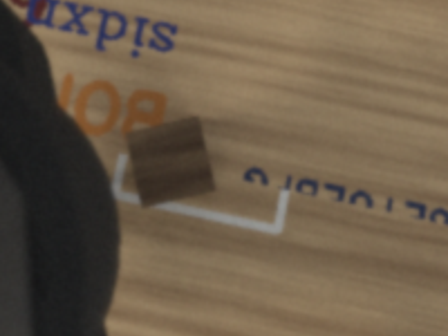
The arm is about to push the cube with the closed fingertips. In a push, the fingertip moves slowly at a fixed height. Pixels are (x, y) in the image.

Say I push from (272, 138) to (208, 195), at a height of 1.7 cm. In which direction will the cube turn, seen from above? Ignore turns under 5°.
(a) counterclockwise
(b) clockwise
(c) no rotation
b
